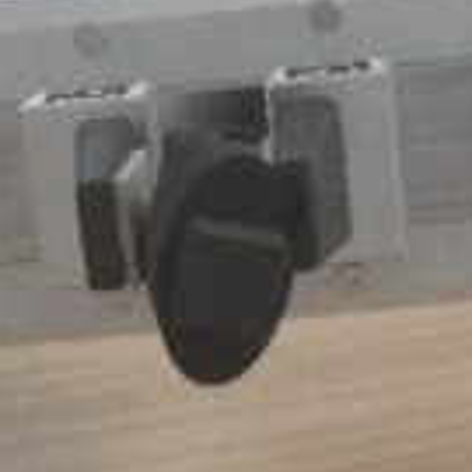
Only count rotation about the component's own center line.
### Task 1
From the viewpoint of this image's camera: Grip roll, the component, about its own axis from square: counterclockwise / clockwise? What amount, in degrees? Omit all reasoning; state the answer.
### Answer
18° clockwise
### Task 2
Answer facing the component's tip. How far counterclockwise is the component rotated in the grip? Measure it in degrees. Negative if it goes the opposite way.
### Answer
-18
